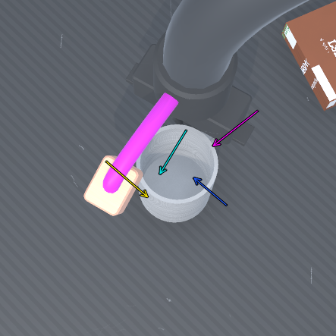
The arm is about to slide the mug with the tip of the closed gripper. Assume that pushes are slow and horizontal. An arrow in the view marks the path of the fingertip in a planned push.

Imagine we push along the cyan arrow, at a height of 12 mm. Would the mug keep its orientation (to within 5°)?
No
